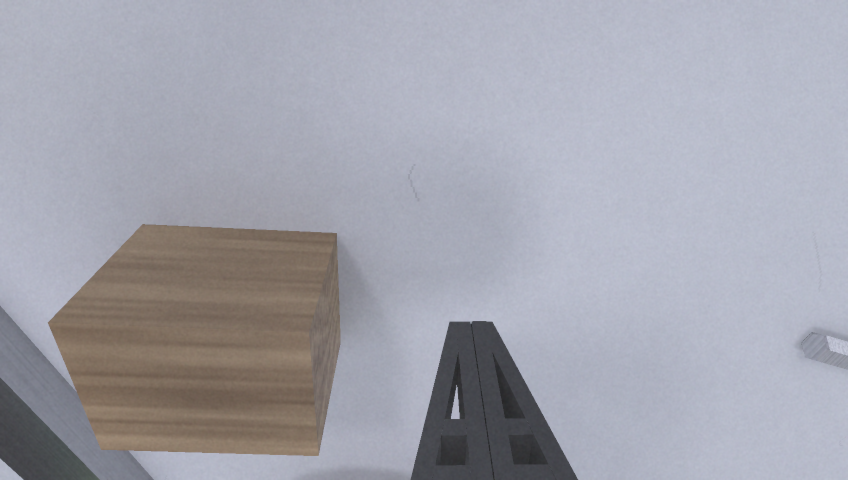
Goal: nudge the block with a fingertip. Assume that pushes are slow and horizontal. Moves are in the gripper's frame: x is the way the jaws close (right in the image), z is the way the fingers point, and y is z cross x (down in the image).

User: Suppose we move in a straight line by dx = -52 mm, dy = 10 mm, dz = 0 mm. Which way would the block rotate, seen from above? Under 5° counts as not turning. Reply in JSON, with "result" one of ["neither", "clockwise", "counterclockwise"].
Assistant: {"result": "neither"}
